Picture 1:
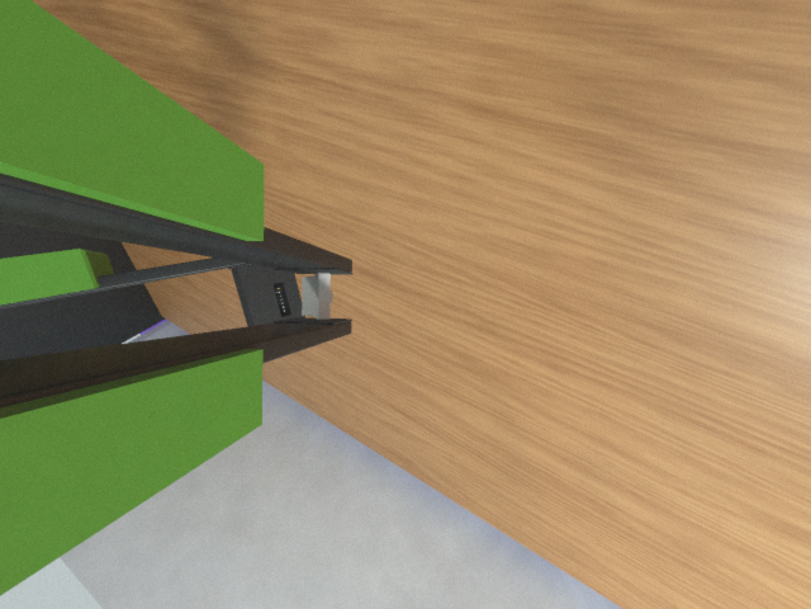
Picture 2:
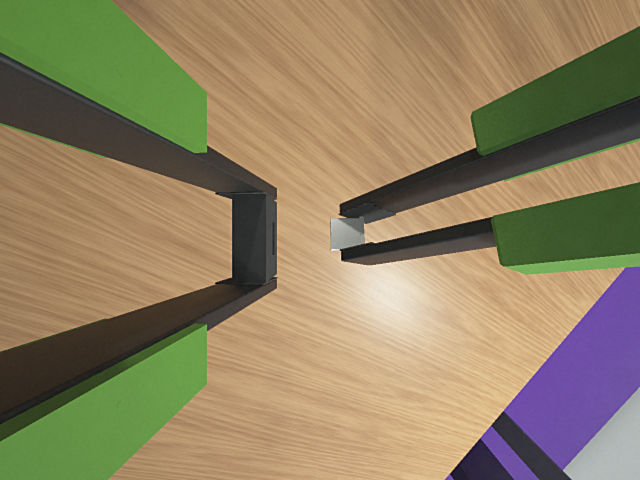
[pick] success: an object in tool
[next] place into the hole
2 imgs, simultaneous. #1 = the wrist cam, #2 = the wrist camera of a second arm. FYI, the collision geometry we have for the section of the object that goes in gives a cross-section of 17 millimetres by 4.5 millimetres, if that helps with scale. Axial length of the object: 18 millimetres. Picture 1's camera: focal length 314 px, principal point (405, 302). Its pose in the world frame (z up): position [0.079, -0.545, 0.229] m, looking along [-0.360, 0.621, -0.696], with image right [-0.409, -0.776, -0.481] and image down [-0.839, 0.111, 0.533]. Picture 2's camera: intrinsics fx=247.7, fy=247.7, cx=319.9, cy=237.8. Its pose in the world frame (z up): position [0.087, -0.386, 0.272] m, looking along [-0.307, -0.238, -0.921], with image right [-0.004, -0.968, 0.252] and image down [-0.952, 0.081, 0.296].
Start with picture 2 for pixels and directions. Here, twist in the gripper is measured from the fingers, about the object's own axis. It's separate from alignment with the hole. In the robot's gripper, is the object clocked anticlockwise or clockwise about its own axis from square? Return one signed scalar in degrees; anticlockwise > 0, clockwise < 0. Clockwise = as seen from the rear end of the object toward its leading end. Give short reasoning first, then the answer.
Across its leading end, its midline runs from (330, 219) to (330, 249)
Square in the fingers, that would run from (330, 219) to (330, 249)
So it's rolled about 0°
Final answer: 0
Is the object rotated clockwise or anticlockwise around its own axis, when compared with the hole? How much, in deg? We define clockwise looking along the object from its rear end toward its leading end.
Clockwise, 15 degrees
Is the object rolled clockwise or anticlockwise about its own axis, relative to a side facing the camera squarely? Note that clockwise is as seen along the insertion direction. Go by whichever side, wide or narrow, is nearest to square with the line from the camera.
Clockwise
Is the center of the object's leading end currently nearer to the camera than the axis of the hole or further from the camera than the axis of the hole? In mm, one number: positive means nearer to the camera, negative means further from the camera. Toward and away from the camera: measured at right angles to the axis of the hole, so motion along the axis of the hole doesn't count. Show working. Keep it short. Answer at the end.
Picture 2: leading end at (330, 234), hole at (273, 238)
Picture 1: leading end at (306, 296), hole at (282, 299)
Let g be the gap along the axis, d the offset away from picture 2's camera, and s the offset downward in picture 2
s ≈ -2.0 mm
In picture 2 it looks 29.8 mm out along the axis: 0.98 g + 0.2 d = 29.8
In picture 1 it looks 9.9 mm out along the axis: 0.29 g + 0.9 d + 0.33 s = 9.9
Solving: g = 30.0 mm, d = 2.1 mm
Final answer: -2.1
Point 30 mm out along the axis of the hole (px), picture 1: (303, 301)
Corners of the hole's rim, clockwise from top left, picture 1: (272, 284), (283, 281), (291, 314), (281, 317)
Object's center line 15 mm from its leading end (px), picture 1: (321, 296)
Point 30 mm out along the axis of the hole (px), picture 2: (330, 238)
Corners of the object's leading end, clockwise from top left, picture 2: (330, 217), (331, 249), (330, 250), (329, 220)
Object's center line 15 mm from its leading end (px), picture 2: (358, 234)
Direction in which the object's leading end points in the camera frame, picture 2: [-1.00, 0.00, -0.02]
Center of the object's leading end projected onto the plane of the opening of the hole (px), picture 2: (274, 234)
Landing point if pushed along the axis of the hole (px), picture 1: (285, 295)
